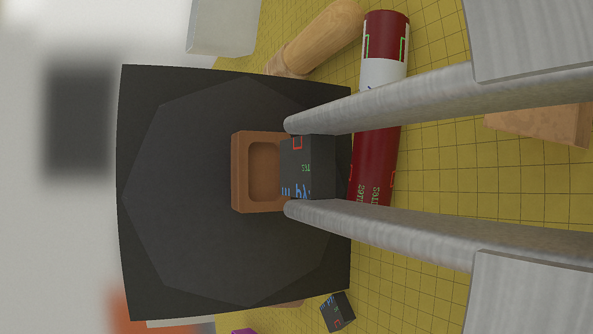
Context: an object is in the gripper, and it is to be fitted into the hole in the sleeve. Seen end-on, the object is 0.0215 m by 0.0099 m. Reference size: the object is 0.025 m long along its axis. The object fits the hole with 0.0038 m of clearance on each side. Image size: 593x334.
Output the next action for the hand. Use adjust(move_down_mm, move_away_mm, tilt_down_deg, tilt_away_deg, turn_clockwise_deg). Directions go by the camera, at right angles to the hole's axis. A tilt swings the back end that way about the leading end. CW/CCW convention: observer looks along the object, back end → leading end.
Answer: adjust(2.0, -0.2, 0, 0, 0)

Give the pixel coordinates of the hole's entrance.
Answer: (265, 171)

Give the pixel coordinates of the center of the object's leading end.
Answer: (290, 167)

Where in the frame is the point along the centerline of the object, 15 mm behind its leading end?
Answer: (309, 167)

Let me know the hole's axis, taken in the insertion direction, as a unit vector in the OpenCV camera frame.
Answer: [-0.45, 0.00, 0.89]

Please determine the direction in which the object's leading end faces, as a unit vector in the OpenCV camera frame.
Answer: [-0.45, 0.01, 0.89]

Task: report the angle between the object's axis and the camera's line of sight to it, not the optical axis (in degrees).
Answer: 25.8

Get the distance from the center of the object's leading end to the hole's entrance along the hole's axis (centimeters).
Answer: 2.8

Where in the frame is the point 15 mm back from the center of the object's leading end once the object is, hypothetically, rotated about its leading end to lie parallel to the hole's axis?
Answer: (308, 167)

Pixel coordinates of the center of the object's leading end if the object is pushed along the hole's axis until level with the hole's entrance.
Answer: (265, 167)

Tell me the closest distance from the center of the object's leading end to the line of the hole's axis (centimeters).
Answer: 0.2
